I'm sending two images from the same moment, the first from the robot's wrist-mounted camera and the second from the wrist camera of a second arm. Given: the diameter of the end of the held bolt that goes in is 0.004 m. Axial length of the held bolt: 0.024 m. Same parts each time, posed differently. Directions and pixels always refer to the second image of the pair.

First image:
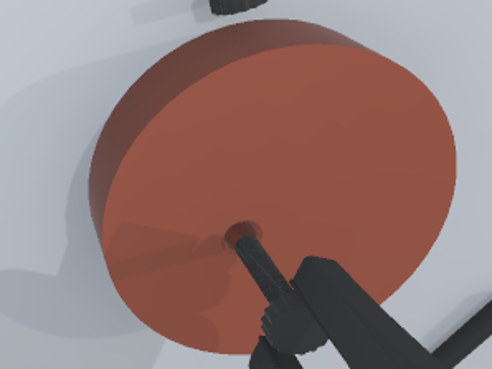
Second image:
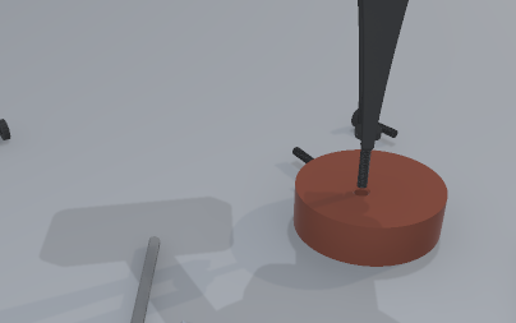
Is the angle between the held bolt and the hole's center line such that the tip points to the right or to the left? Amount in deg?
0 deg
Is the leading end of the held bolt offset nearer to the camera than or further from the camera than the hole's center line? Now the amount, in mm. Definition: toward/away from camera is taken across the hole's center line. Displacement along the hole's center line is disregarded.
0.0 mm
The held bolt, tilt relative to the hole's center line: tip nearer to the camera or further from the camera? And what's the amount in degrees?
0 deg
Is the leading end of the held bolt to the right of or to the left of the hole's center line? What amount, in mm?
0.0 mm

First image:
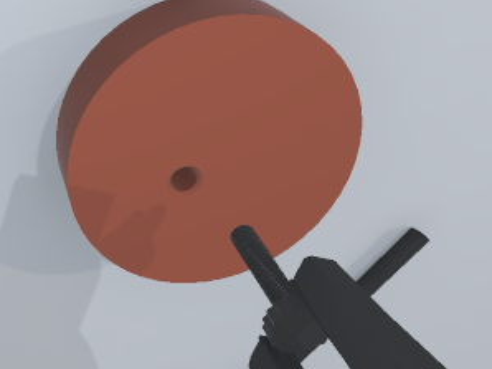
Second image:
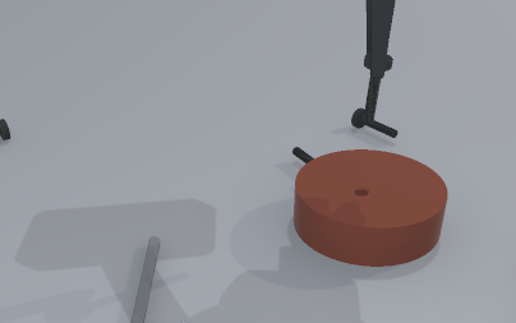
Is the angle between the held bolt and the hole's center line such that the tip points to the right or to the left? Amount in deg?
Left, 3 deg
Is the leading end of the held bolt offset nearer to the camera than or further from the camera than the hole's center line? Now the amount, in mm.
Further, 4.1 mm
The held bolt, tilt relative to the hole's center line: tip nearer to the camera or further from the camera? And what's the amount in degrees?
Further, 2 deg
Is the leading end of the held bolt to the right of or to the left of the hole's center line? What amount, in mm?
Left, 0.3 mm

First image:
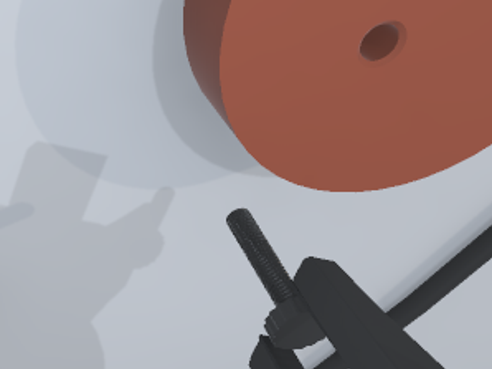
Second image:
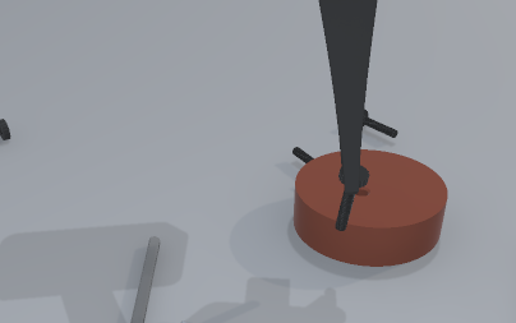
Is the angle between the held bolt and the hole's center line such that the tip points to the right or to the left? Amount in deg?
Left, 7 deg
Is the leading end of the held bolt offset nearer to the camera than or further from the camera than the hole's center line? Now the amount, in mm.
Nearer, 30.6 mm
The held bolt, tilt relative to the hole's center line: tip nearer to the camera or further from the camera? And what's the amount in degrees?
Further, 6 deg
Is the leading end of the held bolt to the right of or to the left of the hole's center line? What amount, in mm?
Left, 6.1 mm

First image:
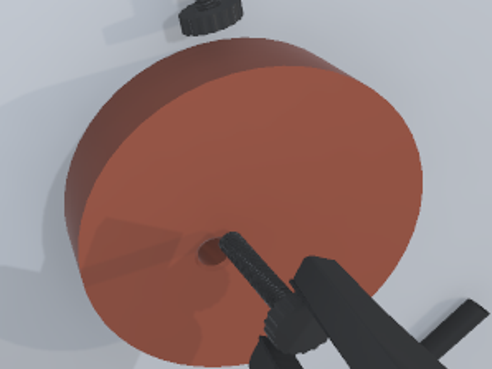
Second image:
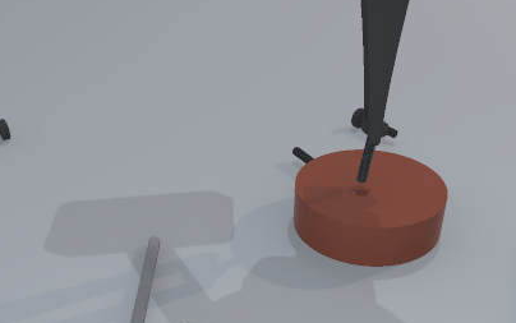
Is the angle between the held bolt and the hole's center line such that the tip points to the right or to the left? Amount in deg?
Left, 7 deg
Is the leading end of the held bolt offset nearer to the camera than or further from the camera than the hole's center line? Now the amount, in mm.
Further, 4.1 mm
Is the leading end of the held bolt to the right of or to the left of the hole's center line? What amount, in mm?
Left, 0.5 mm
